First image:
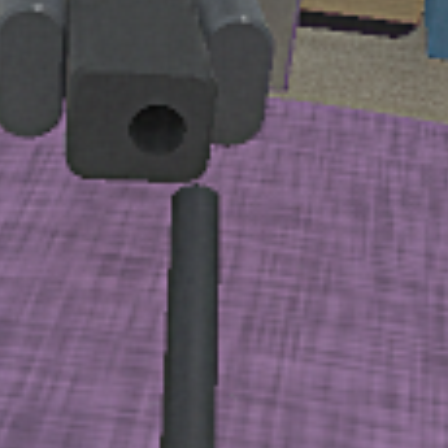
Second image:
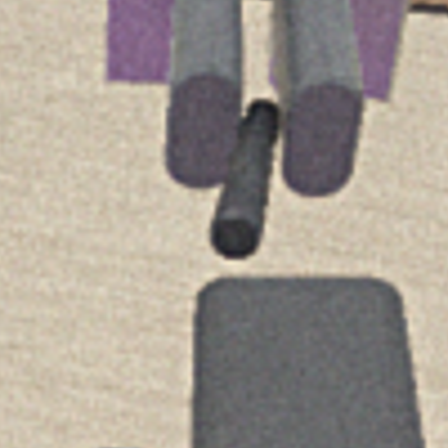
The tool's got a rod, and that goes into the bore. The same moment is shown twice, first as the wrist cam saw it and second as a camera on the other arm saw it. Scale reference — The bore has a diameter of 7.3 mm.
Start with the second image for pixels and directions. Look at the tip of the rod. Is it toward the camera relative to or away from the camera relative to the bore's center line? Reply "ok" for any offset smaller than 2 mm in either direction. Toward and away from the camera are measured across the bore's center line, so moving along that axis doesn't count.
ok

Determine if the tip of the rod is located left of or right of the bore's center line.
Left

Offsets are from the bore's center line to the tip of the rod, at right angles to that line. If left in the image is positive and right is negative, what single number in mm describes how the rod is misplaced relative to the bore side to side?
+3.4 mm

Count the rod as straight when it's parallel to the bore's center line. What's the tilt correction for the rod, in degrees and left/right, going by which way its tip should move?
3.1° right

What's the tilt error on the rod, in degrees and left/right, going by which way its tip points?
3.1° left

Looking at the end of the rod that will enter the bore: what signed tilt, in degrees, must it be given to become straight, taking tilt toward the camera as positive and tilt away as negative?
-20.7°

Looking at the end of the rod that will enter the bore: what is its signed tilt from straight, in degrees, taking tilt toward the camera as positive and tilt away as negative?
20.7°

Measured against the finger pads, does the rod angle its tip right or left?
Left
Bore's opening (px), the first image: (157, 130)
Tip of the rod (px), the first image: (196, 196)
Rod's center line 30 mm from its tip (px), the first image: (189, 415)
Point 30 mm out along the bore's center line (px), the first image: (174, 248)
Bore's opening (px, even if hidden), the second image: (273, 344)
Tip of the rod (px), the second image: (235, 236)
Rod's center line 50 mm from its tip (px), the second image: (256, 140)
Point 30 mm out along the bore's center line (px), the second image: (266, 167)
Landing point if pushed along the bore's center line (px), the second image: (236, 346)
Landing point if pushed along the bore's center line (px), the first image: (184, 133)

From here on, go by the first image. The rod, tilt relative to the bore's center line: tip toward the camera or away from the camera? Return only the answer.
Toward

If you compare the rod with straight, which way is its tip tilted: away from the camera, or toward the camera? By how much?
Toward the camera, 19.2 degrees

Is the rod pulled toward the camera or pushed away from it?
pushed

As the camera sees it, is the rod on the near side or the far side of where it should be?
the far side
